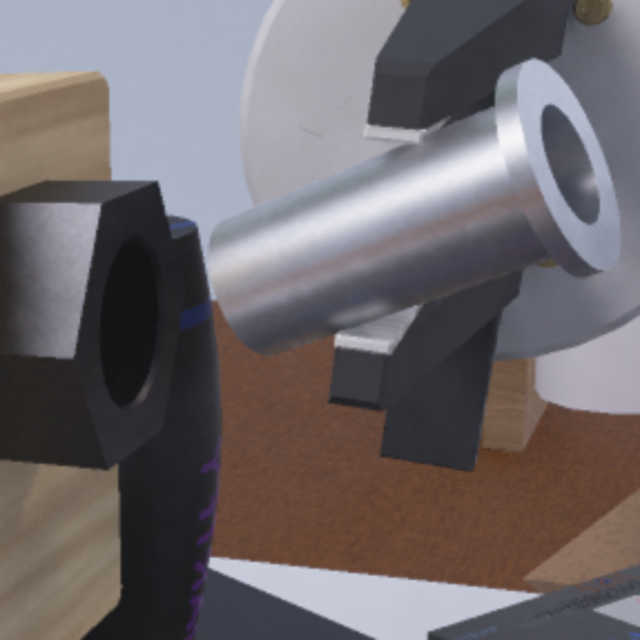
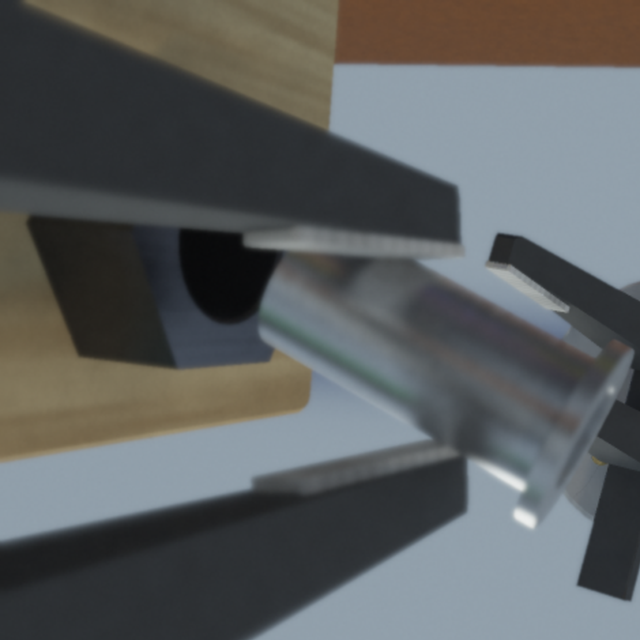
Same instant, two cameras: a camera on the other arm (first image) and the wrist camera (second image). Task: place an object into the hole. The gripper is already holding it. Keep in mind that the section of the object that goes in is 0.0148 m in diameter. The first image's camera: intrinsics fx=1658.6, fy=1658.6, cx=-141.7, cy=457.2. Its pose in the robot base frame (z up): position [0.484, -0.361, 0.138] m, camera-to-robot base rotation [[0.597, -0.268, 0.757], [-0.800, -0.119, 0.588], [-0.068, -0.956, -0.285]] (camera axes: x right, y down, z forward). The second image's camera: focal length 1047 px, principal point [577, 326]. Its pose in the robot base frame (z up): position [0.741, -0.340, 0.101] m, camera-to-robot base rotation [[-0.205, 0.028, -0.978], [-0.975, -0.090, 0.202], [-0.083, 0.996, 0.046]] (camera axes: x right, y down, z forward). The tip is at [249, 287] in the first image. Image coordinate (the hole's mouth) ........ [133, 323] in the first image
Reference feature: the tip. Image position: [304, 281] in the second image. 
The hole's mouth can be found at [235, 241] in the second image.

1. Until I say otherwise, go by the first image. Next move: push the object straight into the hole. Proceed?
No. Tilt the object's rear end 21 deg toward the bottom of the picture and 12 deg away from the viewer, pivoting on its tip. Shift the object 4.2 mm toward the bottom of the picture and 2.6 mm toward the viewer. Then guide it straight in.

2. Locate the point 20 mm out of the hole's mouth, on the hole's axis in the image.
[325, 333]

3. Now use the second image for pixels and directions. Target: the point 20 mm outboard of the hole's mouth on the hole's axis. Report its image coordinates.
[398, 254]

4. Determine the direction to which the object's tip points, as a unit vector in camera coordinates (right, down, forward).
[-0.87, -0.47, 0.15]

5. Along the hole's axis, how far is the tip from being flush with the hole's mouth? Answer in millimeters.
11.3 mm

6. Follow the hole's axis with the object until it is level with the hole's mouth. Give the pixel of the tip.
[212, 272]

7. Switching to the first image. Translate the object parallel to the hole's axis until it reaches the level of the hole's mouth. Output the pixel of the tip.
[144, 283]
